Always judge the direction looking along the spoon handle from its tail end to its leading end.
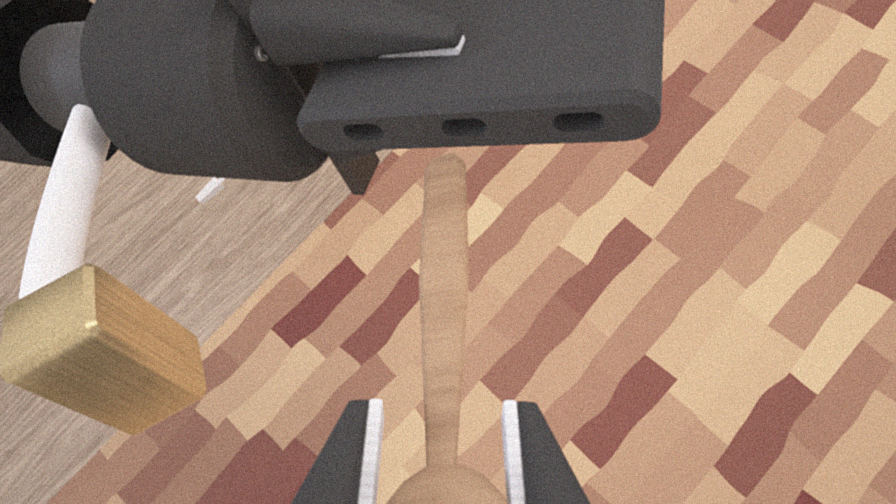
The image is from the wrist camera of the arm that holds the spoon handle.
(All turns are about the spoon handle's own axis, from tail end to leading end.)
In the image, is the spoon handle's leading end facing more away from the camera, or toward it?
away
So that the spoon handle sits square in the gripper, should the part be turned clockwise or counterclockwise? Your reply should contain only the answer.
clockwise
